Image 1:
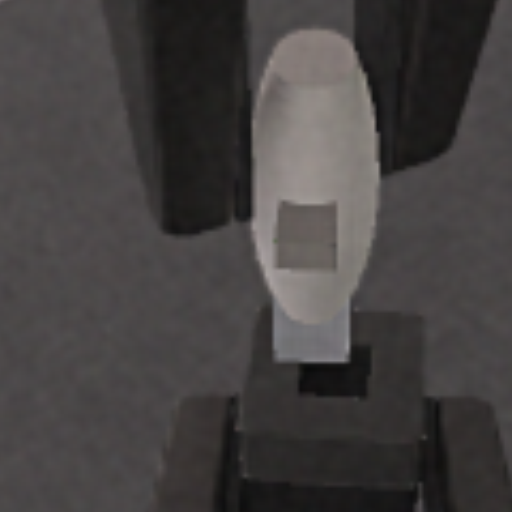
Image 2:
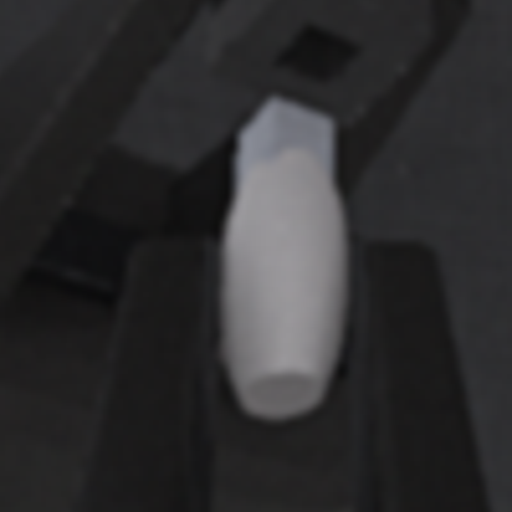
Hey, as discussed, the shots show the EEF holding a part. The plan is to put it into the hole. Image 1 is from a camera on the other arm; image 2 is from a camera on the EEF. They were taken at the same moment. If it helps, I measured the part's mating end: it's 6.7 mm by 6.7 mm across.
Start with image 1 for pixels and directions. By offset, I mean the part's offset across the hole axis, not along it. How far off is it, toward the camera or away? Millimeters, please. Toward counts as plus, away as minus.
+3.2 mm

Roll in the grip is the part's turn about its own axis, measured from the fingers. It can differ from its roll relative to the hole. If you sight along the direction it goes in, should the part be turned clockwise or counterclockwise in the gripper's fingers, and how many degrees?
Counterclockwise, 30 degrees

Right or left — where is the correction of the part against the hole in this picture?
Right
